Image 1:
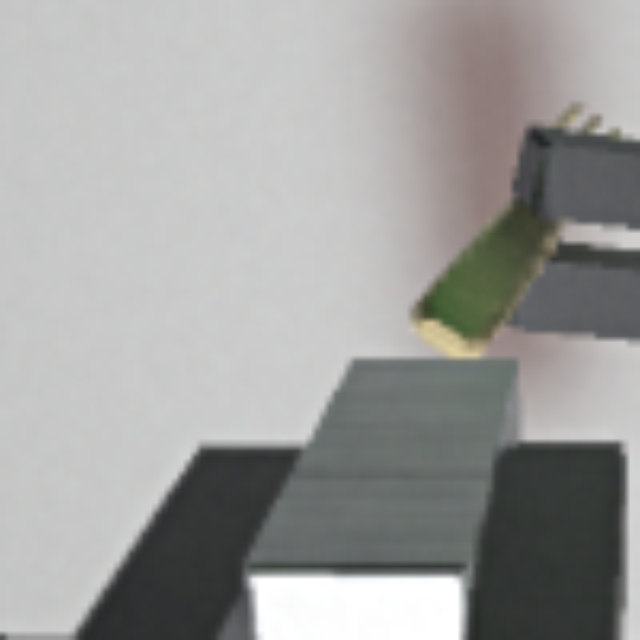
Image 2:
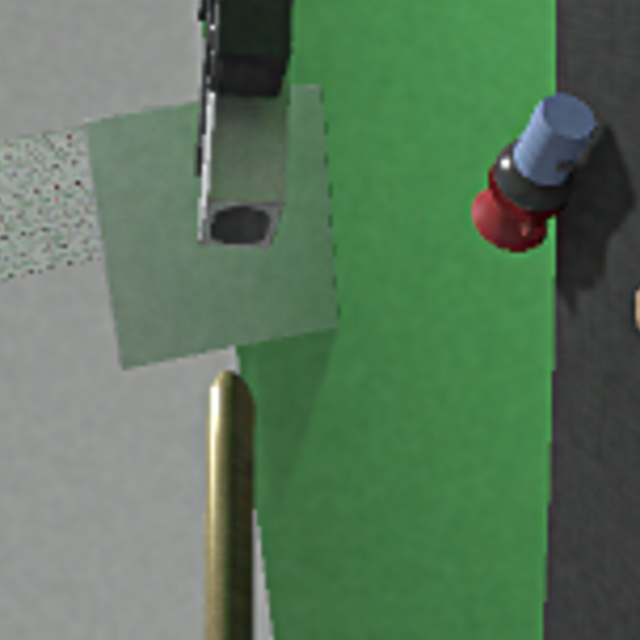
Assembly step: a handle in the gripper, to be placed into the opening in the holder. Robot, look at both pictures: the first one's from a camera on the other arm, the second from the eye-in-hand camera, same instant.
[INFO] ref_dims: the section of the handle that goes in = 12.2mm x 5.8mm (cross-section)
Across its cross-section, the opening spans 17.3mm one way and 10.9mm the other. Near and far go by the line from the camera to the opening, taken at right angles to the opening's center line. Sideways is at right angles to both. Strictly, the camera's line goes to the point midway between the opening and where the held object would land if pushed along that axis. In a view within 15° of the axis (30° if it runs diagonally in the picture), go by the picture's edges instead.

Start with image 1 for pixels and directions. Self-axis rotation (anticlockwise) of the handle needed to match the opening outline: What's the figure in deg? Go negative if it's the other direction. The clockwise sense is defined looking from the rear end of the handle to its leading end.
-33
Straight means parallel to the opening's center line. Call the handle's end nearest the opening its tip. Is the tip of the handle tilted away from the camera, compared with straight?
Yes
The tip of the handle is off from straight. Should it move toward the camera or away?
toward
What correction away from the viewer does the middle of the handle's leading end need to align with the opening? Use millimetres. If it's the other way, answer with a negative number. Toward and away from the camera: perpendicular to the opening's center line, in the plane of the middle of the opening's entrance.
-1.2
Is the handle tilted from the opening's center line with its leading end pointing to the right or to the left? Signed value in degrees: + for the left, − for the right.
+6
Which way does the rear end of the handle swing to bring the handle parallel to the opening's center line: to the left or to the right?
left
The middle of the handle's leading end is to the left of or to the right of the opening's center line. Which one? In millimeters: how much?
3.0 mm left
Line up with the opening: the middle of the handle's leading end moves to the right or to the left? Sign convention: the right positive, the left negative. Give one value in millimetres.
+3.0
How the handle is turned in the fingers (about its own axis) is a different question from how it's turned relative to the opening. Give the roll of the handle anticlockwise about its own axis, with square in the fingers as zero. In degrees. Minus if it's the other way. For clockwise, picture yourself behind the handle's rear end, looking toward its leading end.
+19
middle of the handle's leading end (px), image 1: [441, 338]
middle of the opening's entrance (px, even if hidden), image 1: [438, 412]
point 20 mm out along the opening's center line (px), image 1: [456, 360]
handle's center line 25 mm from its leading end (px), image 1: [479, 288]
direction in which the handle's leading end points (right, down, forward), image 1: [-0.13, 0.26, -0.96]
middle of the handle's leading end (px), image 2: [232, 378]
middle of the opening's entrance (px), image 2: [240, 226]
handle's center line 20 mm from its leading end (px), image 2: [230, 482]
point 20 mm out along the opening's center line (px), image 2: [235, 325]
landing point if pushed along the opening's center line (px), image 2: [238, 233]
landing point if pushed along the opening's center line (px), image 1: [412, 412]
